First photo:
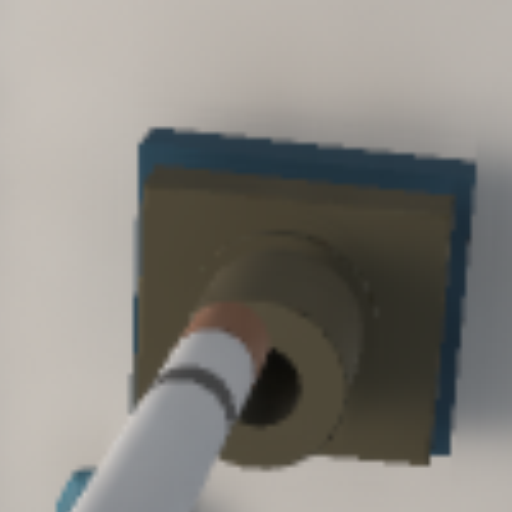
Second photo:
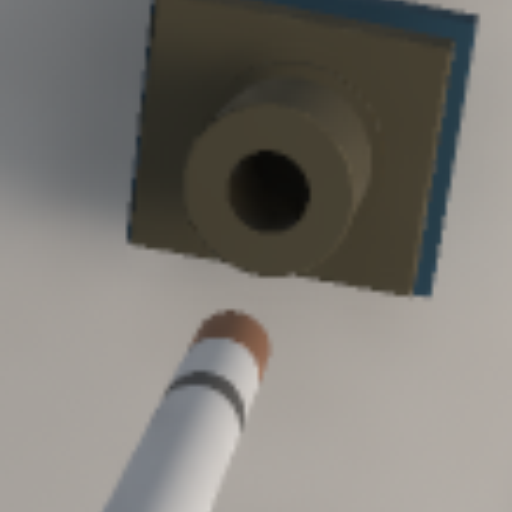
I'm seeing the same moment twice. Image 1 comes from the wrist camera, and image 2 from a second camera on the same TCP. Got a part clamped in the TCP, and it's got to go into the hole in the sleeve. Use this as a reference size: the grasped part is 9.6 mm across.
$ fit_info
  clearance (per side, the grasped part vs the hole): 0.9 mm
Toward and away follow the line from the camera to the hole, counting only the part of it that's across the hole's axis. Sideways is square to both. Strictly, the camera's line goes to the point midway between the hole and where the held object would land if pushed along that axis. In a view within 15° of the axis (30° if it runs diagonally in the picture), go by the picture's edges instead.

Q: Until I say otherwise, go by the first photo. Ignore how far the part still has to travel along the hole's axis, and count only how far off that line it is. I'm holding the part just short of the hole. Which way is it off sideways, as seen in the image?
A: Left.
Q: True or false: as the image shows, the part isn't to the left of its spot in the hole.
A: False
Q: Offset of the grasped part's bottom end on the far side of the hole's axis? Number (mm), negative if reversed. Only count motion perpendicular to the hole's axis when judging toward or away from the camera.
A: -13
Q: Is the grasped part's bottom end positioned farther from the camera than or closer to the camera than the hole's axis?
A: Closer
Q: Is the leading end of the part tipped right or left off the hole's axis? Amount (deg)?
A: 1° right
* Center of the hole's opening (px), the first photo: (258, 386)
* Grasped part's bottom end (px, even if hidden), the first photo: (229, 338)
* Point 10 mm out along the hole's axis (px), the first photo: (249, 409)
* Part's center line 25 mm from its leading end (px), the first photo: (195, 399)
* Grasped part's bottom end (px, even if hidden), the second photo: (233, 345)
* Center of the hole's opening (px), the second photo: (268, 192)
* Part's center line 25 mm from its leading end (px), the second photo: (207, 403)
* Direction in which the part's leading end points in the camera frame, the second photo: [-0.03, -0.41, 0.91]
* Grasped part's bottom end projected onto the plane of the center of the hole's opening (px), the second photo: (261, 295)
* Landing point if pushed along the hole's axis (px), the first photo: (256, 279)
